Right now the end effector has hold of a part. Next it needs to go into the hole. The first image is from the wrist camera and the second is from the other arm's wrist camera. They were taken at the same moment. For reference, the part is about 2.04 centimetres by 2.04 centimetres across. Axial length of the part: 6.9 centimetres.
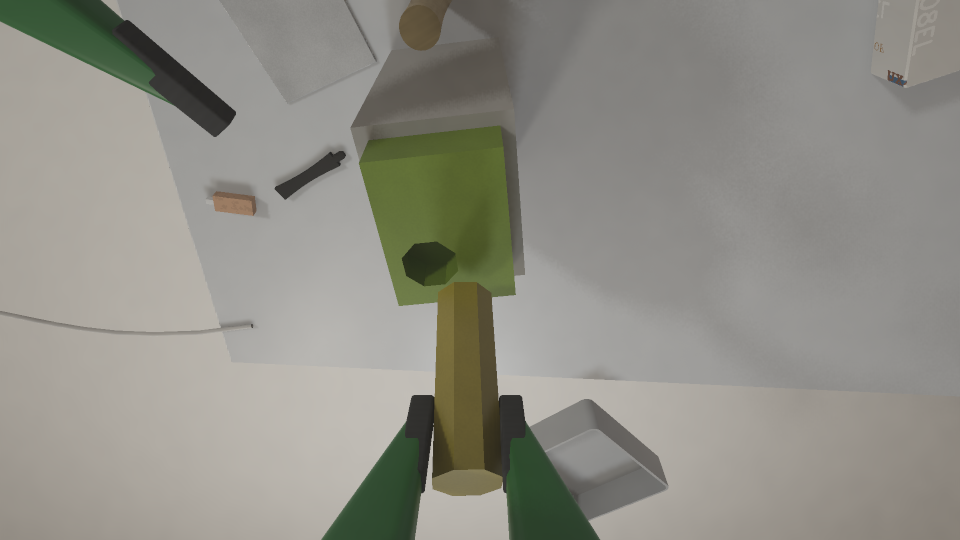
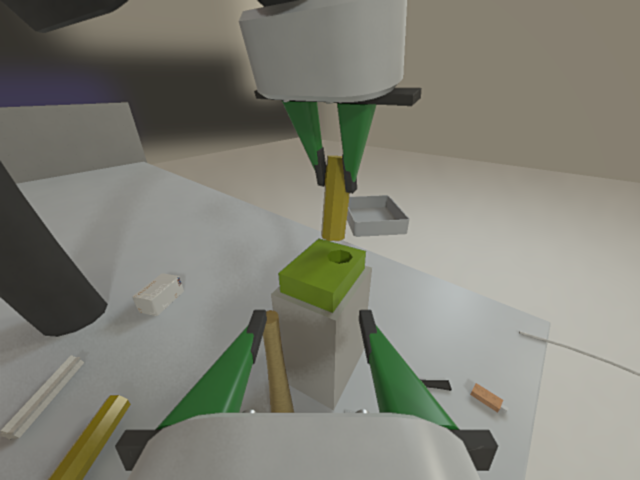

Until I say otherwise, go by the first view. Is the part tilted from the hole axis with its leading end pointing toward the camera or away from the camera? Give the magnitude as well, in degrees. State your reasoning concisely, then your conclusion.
If it were straight, the part would be seen about 41° from end-on
It's seen about 50° from end-on
Its back end leans 50 - 41 = 9° away from the camera, so its leading end points toward the camera
Final answer: Toward, 9°
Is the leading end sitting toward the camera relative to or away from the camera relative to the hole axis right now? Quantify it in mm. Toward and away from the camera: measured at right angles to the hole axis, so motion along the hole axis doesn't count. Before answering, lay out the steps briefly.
The first view: leading end at (464, 299), hole at (430, 264)
The second view: leading end at (332, 237), hole at (339, 256)
Let g be the gap along the axis, d the offset away from the first view's camera, and s the offset to the right in the first view
s ≈ 14.1 mm
In the first view it looks 12.0 mm out along the axis: 0.6 g + 0.8 d - 0.05 s = 12.0
In the second view it looks 17.2 mm out along the axis: 0.84 g + 0.44 d + 0.32 s = 17.2
Solving: g = 11.2 mm, d = 7.5 mm
Final answer: Away, 7.5 mm
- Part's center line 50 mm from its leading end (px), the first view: (466, 420)
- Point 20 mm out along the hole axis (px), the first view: (426, 297)
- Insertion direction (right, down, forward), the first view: [-0.02, -0.60, 0.80]
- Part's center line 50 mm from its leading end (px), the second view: (337, 180)
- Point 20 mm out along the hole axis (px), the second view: (340, 236)
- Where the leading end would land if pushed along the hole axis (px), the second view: (332, 247)
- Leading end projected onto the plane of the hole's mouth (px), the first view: (464, 281)
